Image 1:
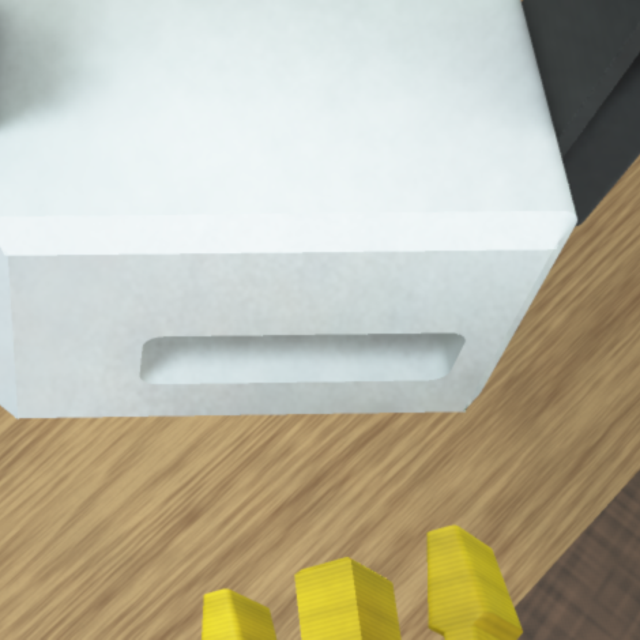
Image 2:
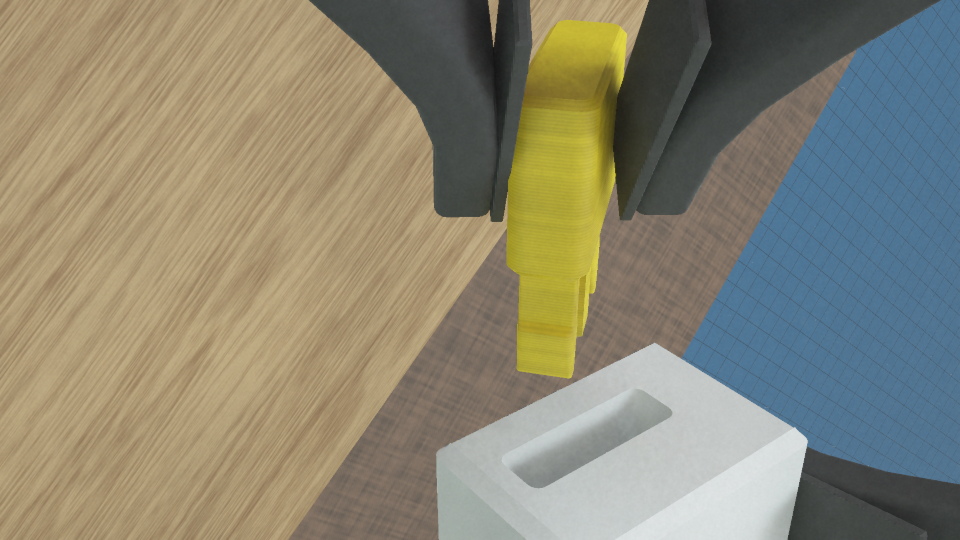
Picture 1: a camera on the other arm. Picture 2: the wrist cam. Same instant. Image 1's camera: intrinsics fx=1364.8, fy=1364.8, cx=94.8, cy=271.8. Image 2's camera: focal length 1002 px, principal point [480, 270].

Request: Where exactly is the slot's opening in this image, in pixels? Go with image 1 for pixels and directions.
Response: [299, 359]
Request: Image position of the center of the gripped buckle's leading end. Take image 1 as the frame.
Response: [343, 573]
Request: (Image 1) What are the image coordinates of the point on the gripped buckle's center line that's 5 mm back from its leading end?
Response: [350, 629]
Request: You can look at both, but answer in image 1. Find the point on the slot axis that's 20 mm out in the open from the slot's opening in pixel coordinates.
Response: [325, 568]
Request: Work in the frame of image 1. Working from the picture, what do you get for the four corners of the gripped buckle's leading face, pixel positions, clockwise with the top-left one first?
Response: [201, 595], [455, 524], [494, 550], [246, 615]
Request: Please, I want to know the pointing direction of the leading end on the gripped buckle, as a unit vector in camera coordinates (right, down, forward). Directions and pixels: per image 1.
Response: [-0.03, -0.84, 0.54]
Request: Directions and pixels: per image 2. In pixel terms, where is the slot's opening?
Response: [589, 435]
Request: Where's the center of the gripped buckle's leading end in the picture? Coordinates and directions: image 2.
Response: [558, 324]
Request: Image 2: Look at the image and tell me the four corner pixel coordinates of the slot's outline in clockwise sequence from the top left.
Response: [496, 458], [636, 385], [677, 413], [536, 492]
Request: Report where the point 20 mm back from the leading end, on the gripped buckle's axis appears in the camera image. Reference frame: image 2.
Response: [565, 203]
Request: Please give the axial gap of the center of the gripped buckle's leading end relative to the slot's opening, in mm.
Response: 19
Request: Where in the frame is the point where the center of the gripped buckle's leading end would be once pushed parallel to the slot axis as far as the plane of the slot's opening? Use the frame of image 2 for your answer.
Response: [554, 424]
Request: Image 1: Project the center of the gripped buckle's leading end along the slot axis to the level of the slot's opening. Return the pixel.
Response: [319, 385]
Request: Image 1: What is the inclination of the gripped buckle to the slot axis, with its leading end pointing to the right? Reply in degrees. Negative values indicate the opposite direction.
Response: 0
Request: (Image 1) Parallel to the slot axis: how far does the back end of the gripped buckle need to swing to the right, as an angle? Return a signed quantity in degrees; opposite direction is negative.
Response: 0
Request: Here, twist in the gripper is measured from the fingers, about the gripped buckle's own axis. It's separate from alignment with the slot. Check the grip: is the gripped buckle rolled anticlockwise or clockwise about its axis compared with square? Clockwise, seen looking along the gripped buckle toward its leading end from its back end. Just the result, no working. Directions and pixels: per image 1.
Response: clockwise
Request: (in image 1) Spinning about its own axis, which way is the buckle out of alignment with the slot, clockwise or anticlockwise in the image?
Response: It's out anticlockwise.
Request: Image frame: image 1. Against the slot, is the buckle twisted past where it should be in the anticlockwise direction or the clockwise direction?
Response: anticlockwise
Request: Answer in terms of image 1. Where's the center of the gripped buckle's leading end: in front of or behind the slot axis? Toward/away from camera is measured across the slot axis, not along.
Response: behind
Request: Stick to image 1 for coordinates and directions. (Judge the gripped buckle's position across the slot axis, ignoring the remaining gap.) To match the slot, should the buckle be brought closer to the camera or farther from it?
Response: Closer
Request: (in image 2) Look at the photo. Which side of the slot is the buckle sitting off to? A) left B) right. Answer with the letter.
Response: A
